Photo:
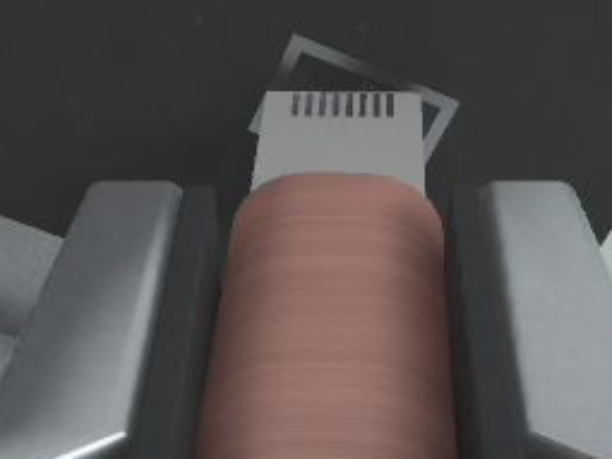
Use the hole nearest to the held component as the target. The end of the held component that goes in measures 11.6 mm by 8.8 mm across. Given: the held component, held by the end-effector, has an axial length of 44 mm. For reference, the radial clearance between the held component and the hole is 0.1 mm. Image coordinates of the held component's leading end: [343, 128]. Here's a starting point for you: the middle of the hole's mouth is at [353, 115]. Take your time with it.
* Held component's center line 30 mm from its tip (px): [329, 391]
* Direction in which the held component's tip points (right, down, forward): [0.03, -0.53, 0.85]
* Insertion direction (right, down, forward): [0.00, -0.50, 0.86]
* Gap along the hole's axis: 2.4 mm
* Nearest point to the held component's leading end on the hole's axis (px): [353, 130]
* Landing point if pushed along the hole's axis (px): [343, 113]
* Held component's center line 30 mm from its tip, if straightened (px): [343, 380]
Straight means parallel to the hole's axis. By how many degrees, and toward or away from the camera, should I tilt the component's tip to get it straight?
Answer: 1.6 degrees, away from the camera.
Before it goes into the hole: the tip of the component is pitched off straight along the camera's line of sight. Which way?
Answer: Toward the lens
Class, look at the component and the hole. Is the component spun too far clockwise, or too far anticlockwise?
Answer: anticlockwise
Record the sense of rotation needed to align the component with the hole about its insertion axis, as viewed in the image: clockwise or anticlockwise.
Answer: clockwise
